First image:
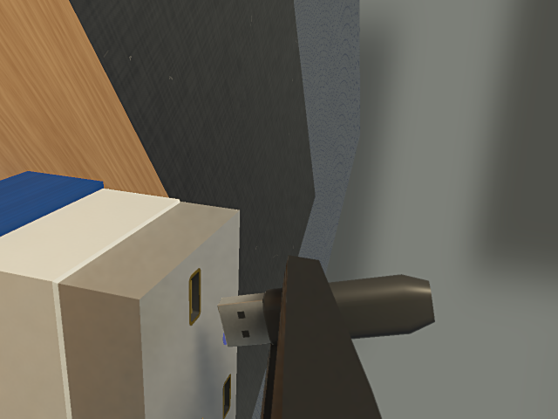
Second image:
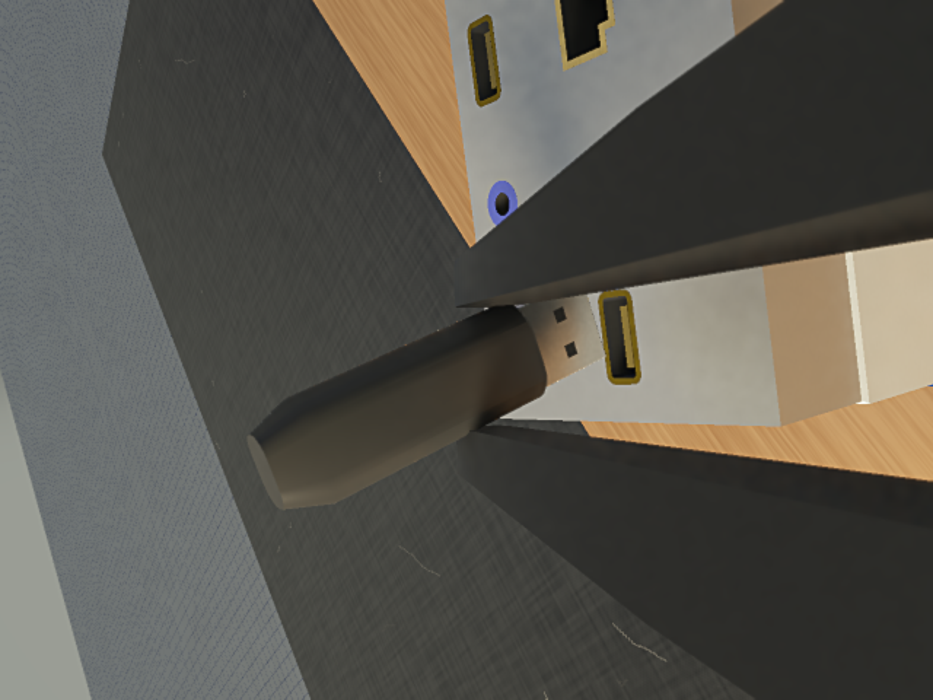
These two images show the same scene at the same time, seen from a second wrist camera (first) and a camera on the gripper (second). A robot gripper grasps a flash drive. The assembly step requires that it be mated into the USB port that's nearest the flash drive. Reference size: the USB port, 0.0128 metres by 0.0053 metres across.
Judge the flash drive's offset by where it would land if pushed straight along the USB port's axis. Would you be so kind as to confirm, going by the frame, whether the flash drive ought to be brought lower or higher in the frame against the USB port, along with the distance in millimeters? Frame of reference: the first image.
Higher, 4.9 mm
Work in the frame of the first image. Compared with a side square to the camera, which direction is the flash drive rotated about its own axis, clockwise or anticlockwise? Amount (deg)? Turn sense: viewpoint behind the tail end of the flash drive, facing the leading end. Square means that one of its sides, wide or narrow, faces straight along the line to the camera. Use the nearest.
26.6 deg anticlockwise
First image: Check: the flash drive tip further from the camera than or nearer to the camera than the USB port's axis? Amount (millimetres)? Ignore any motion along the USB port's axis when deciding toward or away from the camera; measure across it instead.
0.5 mm nearer
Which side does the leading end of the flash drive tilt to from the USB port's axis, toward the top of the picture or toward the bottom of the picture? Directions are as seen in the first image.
Down
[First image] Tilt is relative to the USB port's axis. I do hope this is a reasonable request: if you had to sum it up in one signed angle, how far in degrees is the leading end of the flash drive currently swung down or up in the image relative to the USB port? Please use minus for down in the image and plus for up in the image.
-15.9°
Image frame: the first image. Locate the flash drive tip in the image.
[224, 322]
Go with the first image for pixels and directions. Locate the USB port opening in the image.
[195, 296]
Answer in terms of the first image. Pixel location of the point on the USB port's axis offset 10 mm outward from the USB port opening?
[230, 303]
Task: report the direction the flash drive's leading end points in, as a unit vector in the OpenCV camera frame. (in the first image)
[-0.97, 0.14, 0.21]
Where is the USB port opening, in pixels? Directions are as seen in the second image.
[619, 337]
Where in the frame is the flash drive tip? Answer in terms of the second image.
[585, 318]
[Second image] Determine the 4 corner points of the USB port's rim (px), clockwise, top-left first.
[602, 298], [626, 295], [637, 378], [612, 378]
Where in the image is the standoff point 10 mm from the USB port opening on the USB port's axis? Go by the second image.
[572, 345]
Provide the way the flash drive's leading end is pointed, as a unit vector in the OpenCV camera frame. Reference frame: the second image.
[0.81, -0.37, 0.46]
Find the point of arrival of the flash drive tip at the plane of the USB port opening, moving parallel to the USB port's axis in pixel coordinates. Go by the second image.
[630, 311]
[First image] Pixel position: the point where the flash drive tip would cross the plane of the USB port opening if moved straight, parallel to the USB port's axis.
[190, 315]
